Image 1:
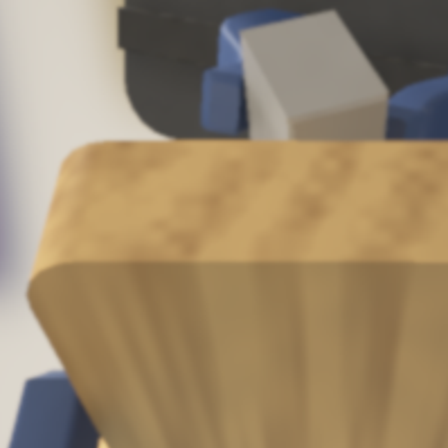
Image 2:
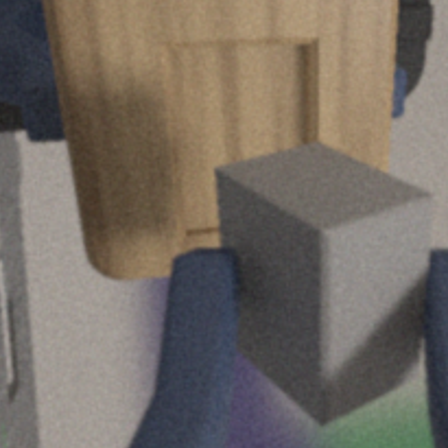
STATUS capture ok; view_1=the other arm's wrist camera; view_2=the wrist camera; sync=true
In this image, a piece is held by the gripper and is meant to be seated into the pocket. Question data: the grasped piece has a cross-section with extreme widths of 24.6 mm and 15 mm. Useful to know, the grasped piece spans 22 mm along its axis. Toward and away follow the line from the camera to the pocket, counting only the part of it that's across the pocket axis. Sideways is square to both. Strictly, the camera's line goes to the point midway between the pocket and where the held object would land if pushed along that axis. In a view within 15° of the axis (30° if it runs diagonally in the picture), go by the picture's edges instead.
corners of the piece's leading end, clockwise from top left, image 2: (216, 169), (312, 145), (313, 301), (228, 334)
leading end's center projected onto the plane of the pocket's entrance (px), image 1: (339, 336)
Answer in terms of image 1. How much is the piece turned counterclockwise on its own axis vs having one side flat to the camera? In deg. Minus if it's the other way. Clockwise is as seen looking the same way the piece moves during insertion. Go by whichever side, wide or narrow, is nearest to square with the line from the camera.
23
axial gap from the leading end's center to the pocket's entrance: 29.3 mm
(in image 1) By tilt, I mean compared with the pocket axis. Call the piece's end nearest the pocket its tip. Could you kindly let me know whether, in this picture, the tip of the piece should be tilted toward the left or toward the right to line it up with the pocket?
The tip should be tilted toward the left.
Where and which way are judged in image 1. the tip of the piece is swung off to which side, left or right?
right
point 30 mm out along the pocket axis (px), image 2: (287, 223)
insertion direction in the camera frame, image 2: [-0.29, -0.47, 0.84]
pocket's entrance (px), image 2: (246, 146)
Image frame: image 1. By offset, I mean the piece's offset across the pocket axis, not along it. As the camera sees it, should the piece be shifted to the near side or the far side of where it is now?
the near side
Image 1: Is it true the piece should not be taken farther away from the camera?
Yes
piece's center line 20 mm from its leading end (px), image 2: (368, 308)
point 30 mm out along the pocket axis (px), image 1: (323, 159)
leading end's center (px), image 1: (338, 177)
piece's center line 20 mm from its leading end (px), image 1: (293, 96)
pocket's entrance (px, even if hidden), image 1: (322, 323)
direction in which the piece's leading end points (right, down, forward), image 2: [-0.62, -0.39, 0.68]
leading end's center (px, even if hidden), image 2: (269, 241)
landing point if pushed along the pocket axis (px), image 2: (233, 163)
